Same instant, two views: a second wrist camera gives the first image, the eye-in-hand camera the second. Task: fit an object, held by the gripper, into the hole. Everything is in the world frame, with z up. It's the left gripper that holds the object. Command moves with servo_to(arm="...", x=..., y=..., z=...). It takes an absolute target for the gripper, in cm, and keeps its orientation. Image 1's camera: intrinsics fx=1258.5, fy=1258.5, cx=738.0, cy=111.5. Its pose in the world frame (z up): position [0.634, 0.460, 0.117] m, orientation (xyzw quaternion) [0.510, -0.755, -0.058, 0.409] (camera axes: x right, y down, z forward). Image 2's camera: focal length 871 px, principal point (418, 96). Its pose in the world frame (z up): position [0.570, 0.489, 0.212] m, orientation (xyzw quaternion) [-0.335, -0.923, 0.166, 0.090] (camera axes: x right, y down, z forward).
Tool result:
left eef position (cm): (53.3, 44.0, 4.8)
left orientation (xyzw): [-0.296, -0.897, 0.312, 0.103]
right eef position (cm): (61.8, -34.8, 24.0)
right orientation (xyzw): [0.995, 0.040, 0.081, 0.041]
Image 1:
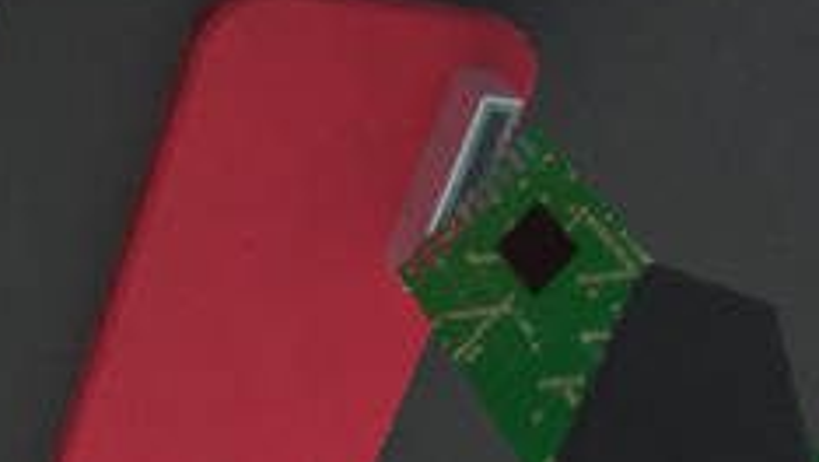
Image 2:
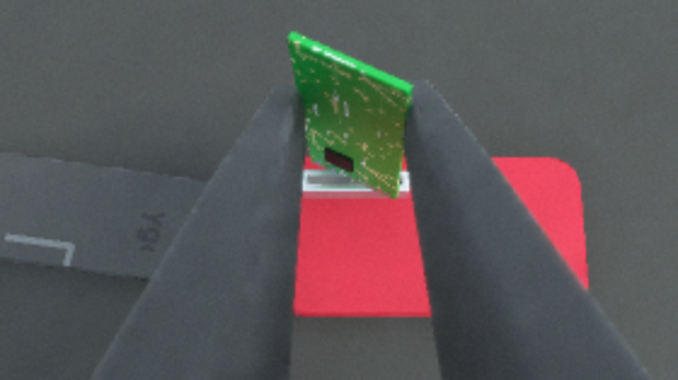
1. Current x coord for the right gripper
61.8

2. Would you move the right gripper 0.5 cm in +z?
servo_to(arm="right", x=61.8, y=-34.8, z=24.5)
